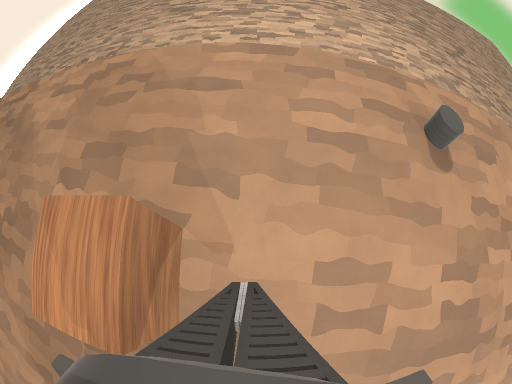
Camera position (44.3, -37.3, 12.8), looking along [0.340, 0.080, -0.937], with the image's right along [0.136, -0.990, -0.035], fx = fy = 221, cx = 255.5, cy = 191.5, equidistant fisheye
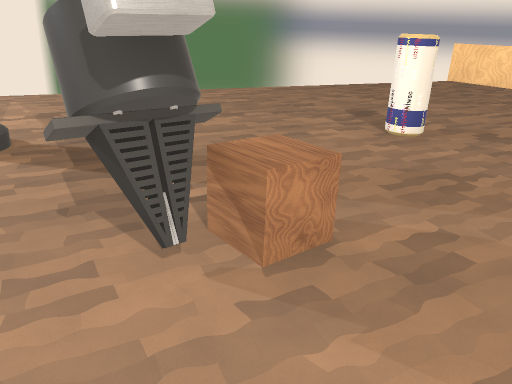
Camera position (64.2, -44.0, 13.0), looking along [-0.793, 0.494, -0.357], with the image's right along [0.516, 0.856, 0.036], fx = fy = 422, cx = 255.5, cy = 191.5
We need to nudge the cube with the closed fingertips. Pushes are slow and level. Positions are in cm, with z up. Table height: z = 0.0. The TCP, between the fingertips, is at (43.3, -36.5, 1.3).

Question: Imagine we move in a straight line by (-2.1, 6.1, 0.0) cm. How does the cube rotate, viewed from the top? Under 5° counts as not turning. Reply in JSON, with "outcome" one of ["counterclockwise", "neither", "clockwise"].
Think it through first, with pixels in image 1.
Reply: The push goes from (244, 287) to (136, 298).
In image 1, it goes mostly left.
The center of mass is at (108, 269). Projected to the push's height, it's at (126, 271).
The push's line passes below the center of mass.
Pushing left, below the center of mass, turns it clockwise.
Answer: {"outcome": "clockwise"}
